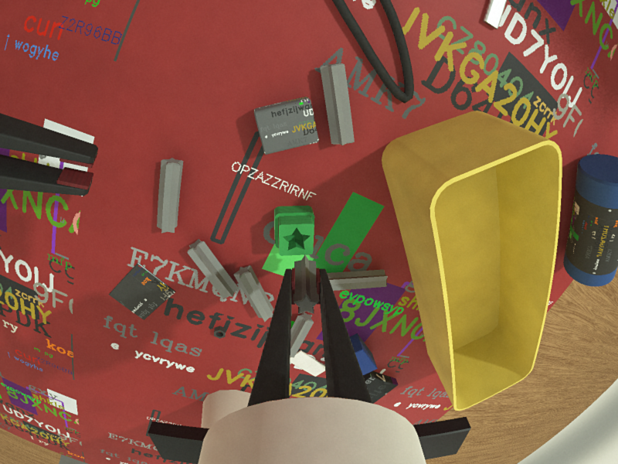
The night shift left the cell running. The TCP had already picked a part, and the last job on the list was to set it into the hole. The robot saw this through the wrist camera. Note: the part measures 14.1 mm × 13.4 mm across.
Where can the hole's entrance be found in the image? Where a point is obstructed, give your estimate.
(296, 240)
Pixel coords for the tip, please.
(305, 264)
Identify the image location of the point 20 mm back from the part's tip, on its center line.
(305, 279)
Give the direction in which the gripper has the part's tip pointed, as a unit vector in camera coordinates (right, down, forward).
[-0.02, -0.38, 0.93]
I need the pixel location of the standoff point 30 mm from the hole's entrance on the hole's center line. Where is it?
(302, 267)
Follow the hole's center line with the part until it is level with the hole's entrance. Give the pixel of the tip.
(304, 263)
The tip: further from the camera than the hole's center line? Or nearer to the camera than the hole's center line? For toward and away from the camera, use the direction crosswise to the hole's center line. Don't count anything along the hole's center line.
Further
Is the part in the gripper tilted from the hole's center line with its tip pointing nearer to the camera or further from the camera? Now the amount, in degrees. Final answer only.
9° further
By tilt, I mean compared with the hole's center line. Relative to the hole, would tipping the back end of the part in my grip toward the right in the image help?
Yes
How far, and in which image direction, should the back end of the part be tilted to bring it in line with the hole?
5° to the right
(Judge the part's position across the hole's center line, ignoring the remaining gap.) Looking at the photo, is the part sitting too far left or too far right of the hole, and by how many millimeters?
Too far right, 2.3 mm
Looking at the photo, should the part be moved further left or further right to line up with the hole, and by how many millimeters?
Further left, 2.3 mm
